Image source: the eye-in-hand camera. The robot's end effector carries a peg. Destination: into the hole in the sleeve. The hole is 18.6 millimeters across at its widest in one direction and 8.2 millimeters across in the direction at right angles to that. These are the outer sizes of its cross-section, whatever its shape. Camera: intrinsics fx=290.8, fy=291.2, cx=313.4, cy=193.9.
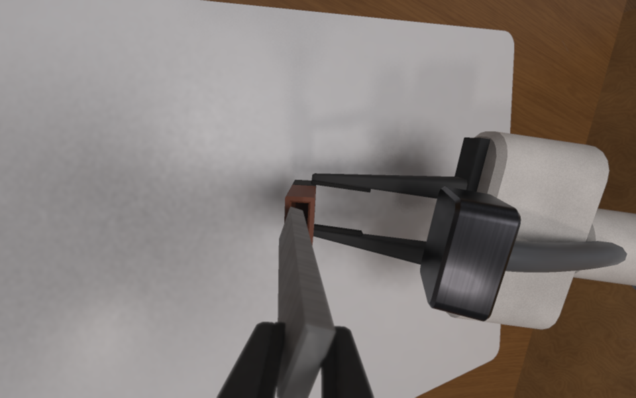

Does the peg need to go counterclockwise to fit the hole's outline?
Yes

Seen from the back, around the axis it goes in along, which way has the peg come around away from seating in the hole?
Clockwise

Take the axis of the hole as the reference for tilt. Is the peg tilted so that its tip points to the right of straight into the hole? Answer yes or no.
no

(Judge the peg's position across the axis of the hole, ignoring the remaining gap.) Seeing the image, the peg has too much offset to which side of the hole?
The left

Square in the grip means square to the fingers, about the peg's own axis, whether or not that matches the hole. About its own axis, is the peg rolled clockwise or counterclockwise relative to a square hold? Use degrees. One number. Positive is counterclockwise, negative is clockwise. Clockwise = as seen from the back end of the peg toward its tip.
-16.9

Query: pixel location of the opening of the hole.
(299, 221)

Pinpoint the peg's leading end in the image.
(290, 224)

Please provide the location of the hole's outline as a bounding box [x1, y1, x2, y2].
[289, 202, 308, 240]

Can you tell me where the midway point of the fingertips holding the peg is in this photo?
(303, 331)

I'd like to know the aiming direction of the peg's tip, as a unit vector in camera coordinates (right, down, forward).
[-0.11, -0.22, 0.97]

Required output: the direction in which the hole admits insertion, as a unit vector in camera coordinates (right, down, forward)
[0.02, -0.21, 0.98]

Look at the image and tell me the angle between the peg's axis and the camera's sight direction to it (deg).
18.6

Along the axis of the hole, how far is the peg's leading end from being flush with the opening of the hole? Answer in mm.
5.4 mm

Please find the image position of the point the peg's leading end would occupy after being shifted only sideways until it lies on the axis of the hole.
(298, 225)

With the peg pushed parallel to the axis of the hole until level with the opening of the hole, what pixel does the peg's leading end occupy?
(291, 220)

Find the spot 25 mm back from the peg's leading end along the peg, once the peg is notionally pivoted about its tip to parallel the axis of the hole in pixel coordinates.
(284, 244)
